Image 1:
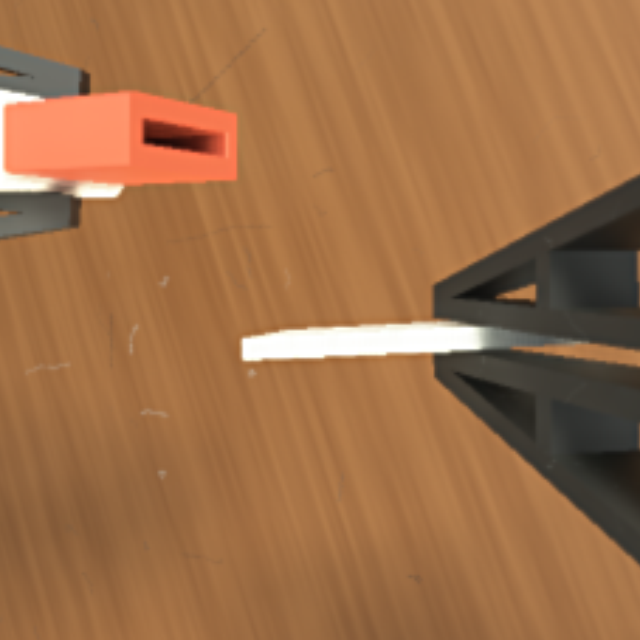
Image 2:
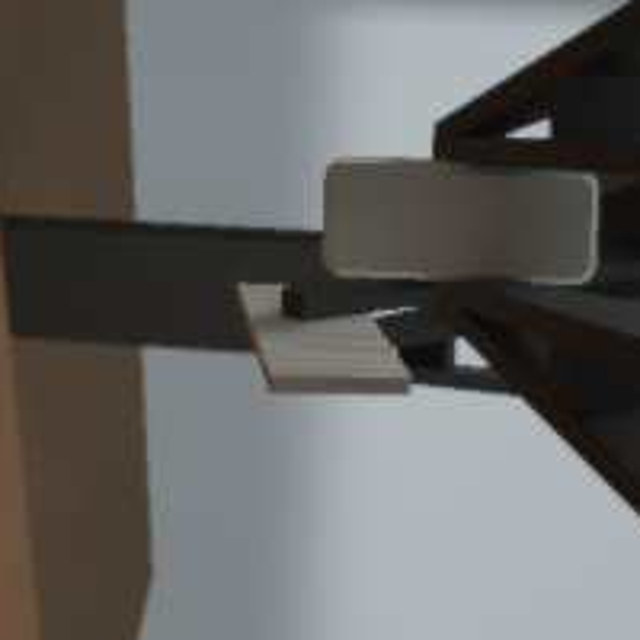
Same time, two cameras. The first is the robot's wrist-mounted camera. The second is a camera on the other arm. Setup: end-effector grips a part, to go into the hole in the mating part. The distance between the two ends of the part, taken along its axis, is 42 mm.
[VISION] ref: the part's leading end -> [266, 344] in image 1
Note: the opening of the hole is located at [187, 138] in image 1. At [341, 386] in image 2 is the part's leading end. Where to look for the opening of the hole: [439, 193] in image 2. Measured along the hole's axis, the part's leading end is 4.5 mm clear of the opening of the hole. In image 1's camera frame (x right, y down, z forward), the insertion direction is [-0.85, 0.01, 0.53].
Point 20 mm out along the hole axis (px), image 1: [348, 127]
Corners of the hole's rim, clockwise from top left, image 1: [143, 117], [226, 133], [226, 157], [143, 143]
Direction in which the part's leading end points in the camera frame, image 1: [-0.92, 0.08, 0.38]
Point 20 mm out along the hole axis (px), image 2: [427, 175]
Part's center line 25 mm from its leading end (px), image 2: [310, 324]
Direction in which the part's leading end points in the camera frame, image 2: [0.04, 0.15, -0.99]
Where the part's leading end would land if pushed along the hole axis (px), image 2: [341, 396]
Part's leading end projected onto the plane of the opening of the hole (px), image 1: [233, 342]

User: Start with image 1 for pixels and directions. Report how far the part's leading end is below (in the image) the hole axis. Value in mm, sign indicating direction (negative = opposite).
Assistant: 24.1

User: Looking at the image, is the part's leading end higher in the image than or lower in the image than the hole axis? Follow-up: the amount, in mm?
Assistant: Lower, 24.1 mm

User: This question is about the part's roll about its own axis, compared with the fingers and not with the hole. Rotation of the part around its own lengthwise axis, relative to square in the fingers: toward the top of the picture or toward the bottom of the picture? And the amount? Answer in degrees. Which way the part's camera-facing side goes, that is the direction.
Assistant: 0°

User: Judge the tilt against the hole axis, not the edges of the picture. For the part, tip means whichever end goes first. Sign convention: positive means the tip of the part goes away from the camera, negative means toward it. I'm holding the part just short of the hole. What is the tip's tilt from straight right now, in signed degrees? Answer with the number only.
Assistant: -10

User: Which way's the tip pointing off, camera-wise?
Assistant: Toward the camera.

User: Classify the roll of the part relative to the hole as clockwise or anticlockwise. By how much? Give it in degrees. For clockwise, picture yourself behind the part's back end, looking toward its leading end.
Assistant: Anticlockwise, 1°

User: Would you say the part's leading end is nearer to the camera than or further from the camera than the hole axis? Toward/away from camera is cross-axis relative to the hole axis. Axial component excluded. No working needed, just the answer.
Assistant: Further

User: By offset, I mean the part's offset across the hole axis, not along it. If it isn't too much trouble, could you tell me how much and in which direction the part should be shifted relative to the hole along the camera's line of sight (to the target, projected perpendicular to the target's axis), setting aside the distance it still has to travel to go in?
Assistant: 10.0 mm toward the camera

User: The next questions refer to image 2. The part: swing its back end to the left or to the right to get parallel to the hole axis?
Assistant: Right

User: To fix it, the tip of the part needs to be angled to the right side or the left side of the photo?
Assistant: It needs to be angled to the left side.
